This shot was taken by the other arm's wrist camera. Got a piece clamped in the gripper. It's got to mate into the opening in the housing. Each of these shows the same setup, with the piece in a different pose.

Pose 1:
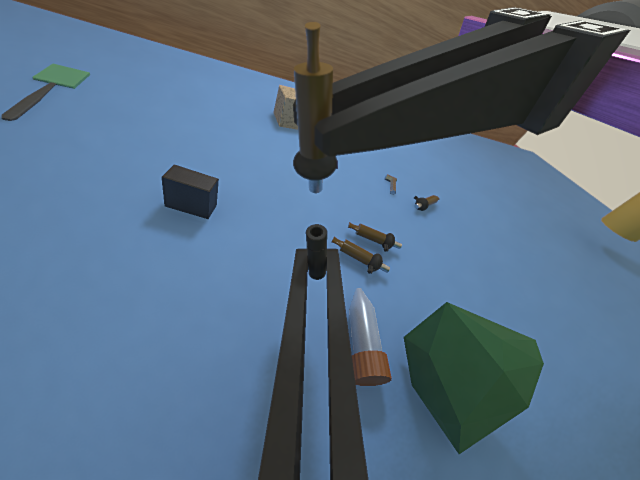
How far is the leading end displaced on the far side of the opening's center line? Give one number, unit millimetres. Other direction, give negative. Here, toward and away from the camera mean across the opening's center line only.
0
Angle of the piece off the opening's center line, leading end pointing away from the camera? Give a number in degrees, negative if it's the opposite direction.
0
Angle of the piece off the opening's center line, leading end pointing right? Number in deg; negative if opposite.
0
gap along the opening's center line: 27 mm

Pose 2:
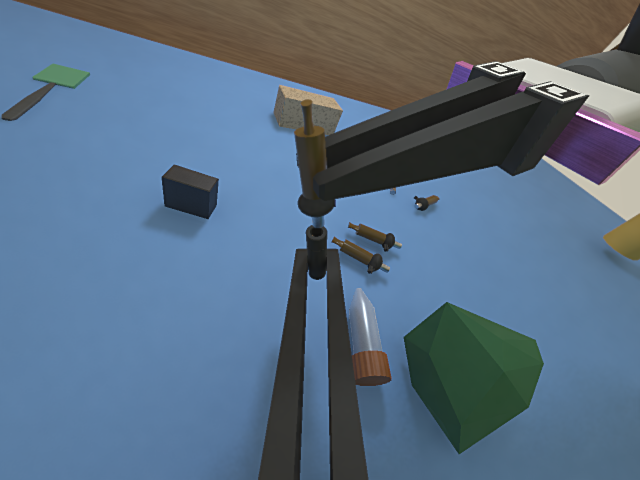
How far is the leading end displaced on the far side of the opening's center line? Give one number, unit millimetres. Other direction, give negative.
-1
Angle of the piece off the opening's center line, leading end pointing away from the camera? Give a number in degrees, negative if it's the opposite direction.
-8
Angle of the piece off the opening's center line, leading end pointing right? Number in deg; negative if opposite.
4
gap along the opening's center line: 6 mm

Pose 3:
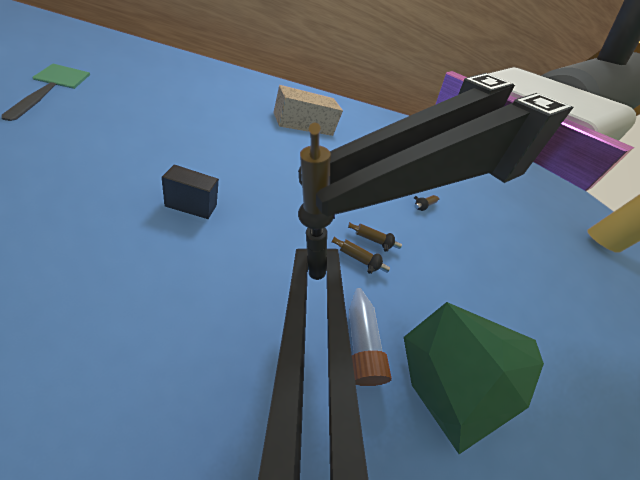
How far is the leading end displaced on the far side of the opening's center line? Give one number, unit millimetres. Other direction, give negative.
0
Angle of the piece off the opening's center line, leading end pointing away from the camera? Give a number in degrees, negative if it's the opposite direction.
0
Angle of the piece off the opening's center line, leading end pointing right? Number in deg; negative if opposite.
0
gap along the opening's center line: 0 mm

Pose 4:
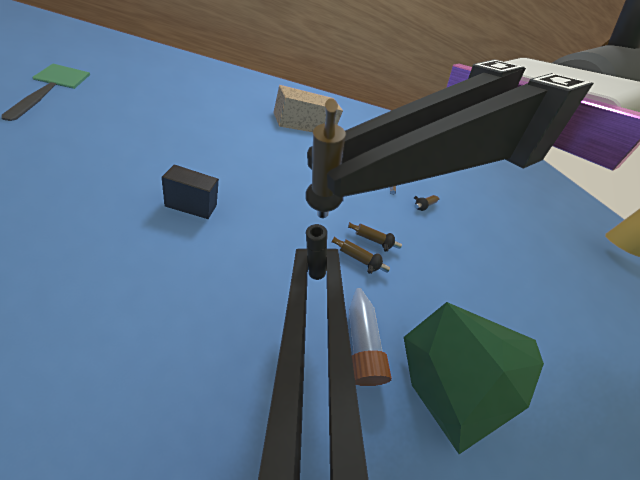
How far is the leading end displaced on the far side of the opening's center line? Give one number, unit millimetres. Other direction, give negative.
4
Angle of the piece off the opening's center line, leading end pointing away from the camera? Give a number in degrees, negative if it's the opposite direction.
5
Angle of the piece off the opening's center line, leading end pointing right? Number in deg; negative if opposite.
-2
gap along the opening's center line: 8 mm

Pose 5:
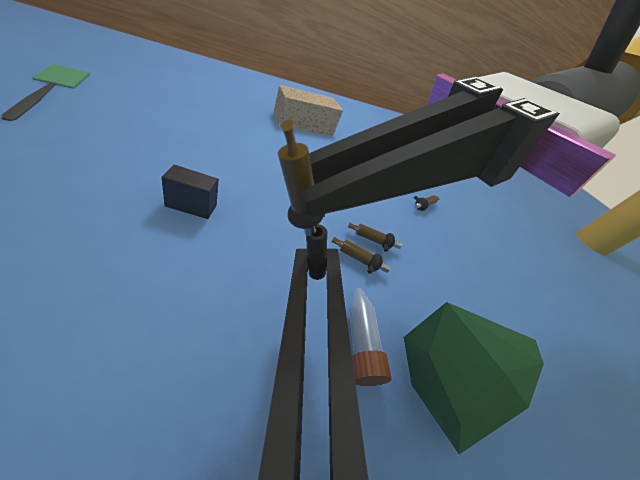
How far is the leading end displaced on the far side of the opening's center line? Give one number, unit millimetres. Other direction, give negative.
-1
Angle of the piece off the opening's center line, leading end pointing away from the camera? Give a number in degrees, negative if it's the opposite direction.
-1
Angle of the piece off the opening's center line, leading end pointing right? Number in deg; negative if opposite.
6
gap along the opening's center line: 2 mm

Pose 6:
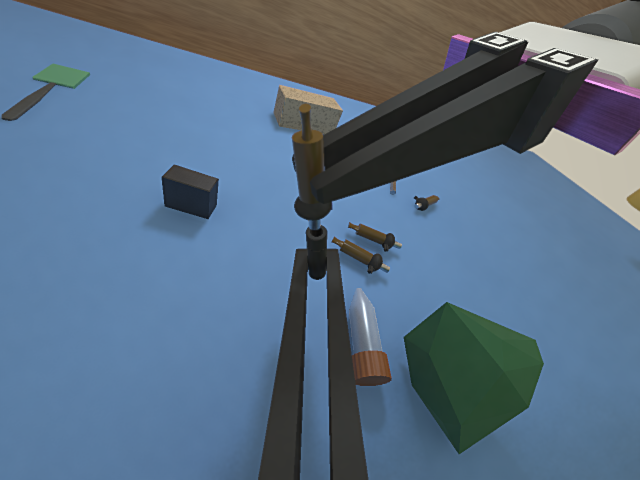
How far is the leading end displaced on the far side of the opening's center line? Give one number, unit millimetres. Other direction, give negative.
-1
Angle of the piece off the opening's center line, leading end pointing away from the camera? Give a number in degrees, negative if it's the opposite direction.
-5
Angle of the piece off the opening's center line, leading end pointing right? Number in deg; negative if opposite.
2
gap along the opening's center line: 6 mm
